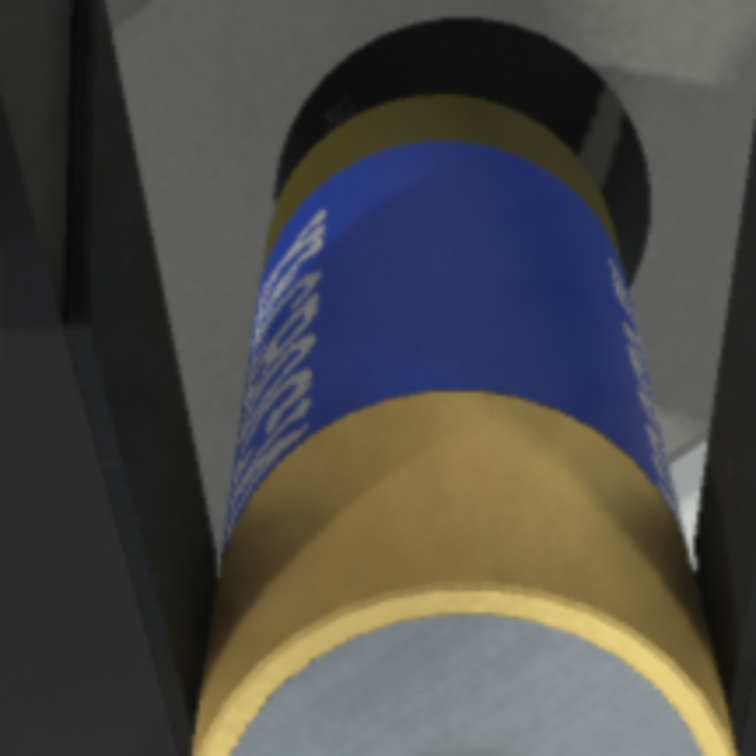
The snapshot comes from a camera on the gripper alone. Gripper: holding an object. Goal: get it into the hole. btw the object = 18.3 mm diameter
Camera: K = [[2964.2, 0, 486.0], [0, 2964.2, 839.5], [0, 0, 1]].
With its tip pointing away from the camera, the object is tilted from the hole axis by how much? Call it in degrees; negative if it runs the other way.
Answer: 0
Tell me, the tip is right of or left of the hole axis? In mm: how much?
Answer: Left, 1.3 mm
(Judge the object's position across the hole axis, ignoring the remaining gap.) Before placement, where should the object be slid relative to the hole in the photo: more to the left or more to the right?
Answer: It should be slid more to the right.
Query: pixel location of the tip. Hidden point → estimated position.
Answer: (441, 270)
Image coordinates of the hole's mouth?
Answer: (462, 208)
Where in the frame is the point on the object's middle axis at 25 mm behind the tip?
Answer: (448, 433)
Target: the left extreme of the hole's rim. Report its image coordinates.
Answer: (274, 214)
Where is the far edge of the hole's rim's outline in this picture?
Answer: (468, 388)
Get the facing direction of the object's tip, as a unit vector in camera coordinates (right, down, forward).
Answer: [-0.03, -0.46, 0.89]
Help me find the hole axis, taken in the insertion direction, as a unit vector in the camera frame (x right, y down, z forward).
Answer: [-0.02, -0.47, 0.88]
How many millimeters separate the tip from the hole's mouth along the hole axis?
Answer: 12.7 mm
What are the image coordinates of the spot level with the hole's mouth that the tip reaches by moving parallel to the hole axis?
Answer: (439, 202)
